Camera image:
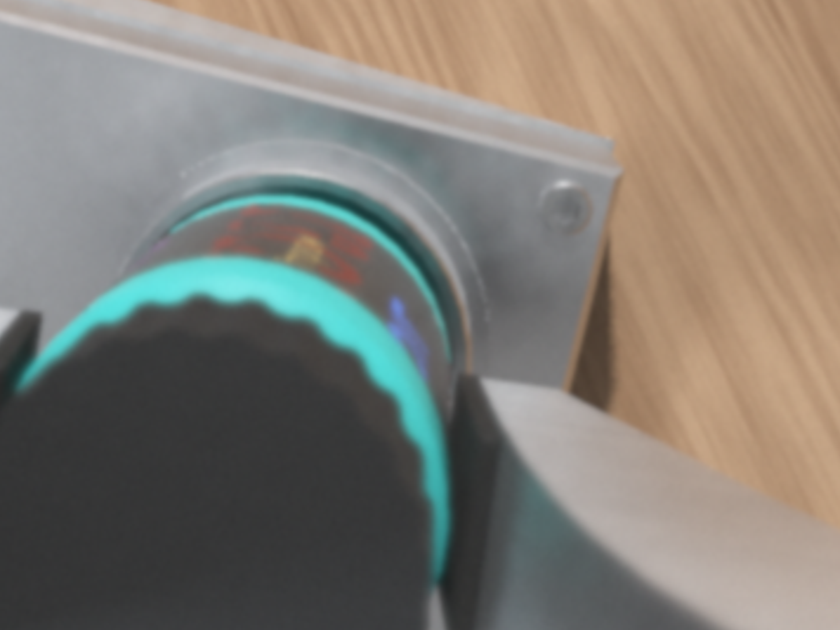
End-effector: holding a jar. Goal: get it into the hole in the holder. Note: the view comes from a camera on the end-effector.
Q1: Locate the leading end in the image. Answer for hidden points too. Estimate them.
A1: x=278, y=364
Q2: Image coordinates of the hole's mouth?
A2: x=283, y=356
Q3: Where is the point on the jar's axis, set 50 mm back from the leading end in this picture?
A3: x=203, y=532
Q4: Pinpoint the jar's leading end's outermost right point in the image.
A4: x=430, y=368
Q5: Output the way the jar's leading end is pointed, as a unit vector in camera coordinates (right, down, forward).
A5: [0.10, 0.00, 0.99]
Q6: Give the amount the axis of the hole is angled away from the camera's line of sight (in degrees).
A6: 15°
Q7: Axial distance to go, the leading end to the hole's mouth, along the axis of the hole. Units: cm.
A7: 0.6 cm
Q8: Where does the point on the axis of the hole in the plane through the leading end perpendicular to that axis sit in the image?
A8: x=277, y=369
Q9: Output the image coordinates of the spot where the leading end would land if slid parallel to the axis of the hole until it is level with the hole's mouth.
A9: x=284, y=351
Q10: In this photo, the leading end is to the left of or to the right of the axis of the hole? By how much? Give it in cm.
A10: 0.0 cm
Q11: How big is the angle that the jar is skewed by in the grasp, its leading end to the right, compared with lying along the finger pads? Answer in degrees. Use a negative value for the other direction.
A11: 5
